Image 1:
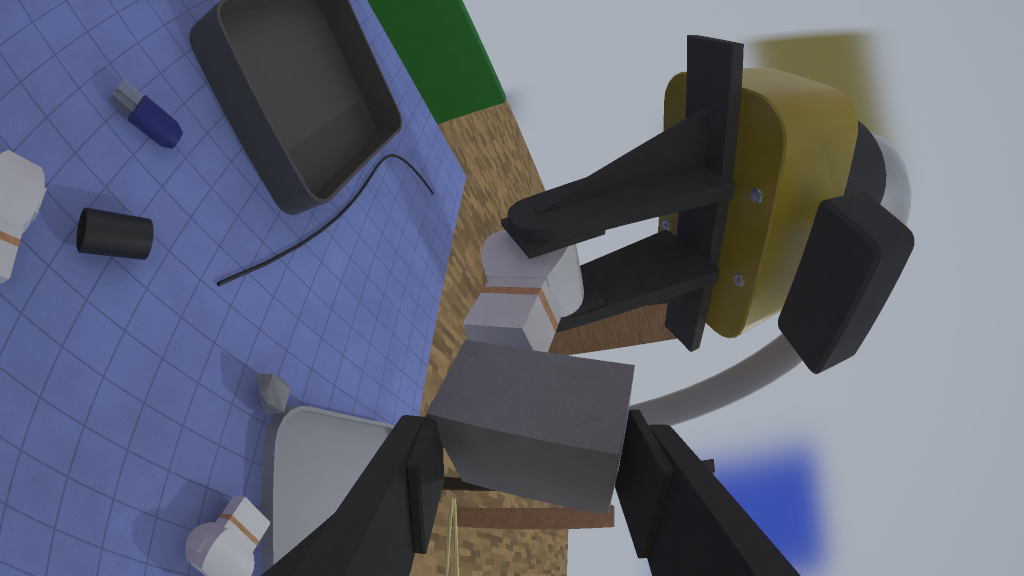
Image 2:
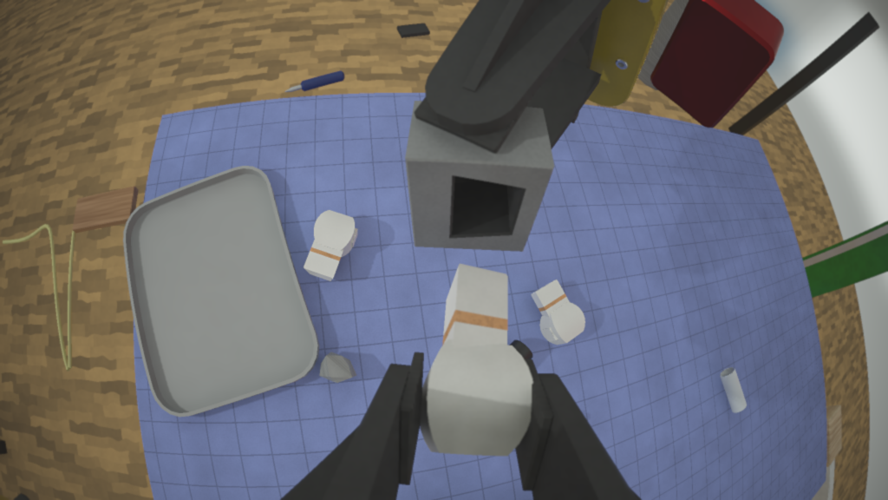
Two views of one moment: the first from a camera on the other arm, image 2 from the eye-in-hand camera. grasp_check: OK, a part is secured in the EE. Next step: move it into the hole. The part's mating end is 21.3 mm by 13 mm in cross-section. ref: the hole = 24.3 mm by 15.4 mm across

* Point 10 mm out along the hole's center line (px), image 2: x=485, y=247
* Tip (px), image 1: x=498, y=344
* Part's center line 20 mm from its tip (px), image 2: x=472, y=356
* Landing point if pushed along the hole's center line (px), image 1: x=482, y=378
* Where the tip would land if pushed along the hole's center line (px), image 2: x=476, y=247
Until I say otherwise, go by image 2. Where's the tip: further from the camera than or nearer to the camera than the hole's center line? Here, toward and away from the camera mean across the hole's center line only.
Further
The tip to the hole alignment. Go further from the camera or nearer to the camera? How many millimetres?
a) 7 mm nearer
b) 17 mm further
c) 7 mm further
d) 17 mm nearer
d
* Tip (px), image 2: x=475, y=284
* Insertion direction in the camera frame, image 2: [0.05, -0.87, 0.50]
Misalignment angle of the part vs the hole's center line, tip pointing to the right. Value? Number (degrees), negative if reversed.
2
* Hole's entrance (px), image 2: x=484, y=212
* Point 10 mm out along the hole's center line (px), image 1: x=564, y=356
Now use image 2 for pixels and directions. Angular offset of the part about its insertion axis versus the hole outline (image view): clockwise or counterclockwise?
clockwise
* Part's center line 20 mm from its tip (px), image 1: x=523, y=294
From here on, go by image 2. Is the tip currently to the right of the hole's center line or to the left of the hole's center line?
Left
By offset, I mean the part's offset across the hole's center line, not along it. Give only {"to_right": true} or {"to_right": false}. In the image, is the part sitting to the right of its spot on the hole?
{"to_right": false}
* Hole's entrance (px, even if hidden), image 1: x=553, y=389
